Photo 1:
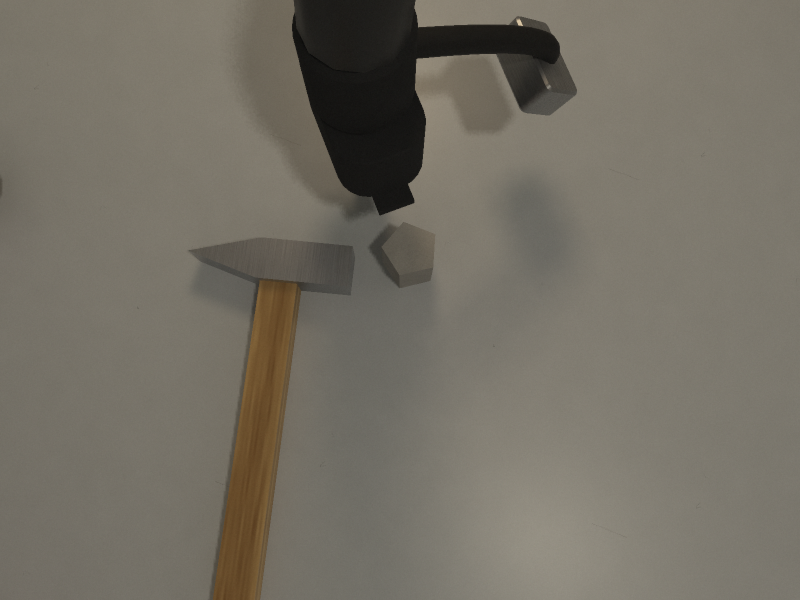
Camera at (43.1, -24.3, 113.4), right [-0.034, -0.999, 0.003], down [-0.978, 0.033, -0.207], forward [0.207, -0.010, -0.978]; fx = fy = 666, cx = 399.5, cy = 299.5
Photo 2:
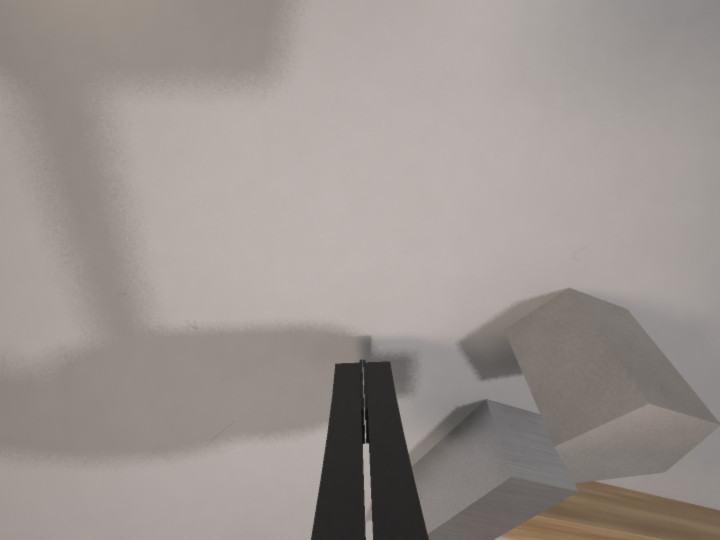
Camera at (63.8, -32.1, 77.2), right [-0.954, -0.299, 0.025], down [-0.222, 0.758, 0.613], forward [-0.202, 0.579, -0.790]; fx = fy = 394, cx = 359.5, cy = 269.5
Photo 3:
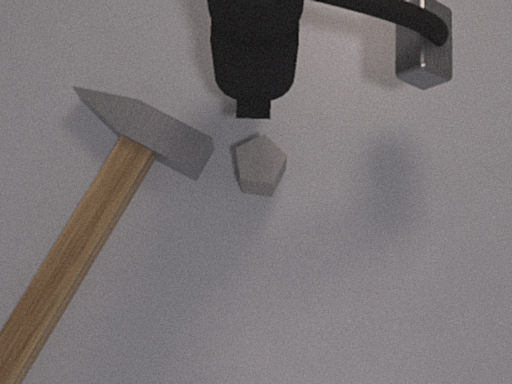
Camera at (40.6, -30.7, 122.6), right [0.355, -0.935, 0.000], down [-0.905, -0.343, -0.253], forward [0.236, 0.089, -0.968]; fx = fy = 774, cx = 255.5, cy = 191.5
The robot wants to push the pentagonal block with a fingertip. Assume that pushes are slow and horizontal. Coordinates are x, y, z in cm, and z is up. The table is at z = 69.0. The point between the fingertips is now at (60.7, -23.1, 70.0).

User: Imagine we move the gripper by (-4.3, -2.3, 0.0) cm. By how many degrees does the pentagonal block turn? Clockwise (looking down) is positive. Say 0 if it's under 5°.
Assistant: 15

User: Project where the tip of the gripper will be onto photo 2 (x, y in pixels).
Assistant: (534, 354)

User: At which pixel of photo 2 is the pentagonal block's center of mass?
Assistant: (592, 382)

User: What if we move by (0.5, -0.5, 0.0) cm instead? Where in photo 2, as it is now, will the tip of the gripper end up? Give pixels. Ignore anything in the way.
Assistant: (351, 365)
